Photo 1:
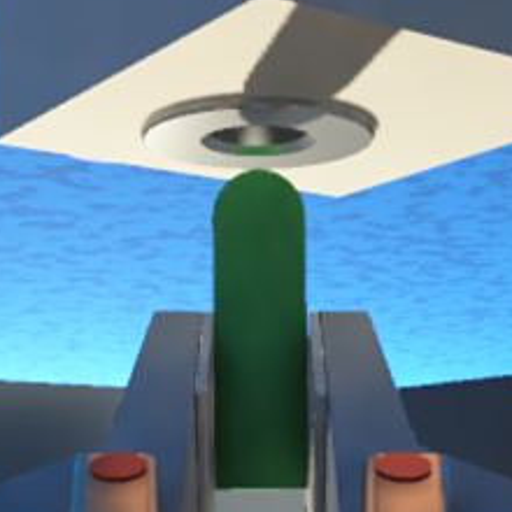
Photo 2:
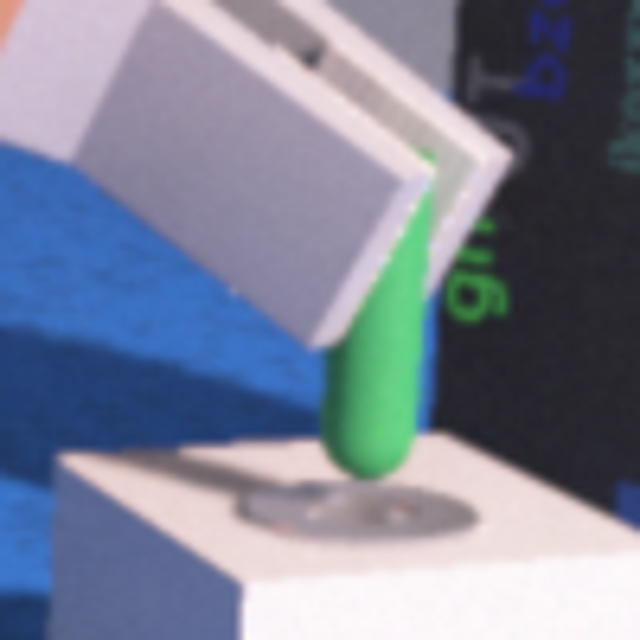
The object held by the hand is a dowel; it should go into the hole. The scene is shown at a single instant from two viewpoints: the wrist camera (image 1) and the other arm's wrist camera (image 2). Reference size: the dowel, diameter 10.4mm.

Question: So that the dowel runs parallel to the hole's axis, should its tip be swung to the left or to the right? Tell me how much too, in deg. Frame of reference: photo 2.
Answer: 0.5° right

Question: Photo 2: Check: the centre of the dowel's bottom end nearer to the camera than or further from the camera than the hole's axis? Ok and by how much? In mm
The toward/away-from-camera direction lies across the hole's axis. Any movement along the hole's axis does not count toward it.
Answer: 0.1 mm nearer
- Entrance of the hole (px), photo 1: x=258, y=141
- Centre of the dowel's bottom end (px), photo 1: x=258, y=171
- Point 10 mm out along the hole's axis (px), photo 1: x=258, y=230
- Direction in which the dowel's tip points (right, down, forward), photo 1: [-0.01, -1.00, 0.05]
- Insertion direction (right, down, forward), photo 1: [-0.01, -1.00, 0.06]
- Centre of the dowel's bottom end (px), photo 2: x=364, y=478
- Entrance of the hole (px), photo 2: x=361, y=508
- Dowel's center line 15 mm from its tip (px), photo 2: x=373, y=343
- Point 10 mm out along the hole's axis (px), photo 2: x=366, y=418
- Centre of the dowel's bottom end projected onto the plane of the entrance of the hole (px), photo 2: x=362, y=508
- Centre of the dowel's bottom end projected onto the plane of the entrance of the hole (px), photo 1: x=258, y=141
